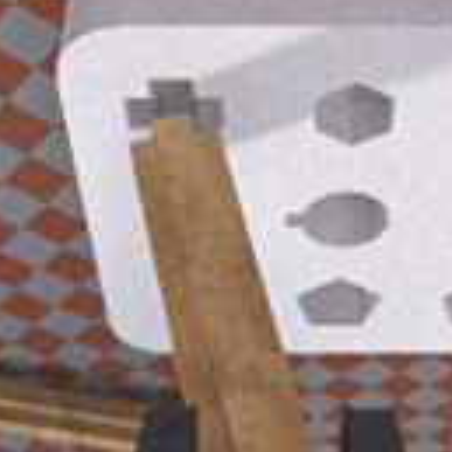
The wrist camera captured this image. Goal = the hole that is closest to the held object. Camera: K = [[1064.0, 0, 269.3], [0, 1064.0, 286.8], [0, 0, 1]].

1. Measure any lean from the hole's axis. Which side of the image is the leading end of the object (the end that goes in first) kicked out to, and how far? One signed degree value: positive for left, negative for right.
13°
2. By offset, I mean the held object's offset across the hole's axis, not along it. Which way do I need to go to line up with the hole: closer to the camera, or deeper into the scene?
Closer to the camera.
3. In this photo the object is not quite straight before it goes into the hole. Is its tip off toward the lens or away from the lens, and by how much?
Away from the lens, 3°
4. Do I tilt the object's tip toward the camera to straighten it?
Yes.
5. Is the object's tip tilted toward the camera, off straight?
No.
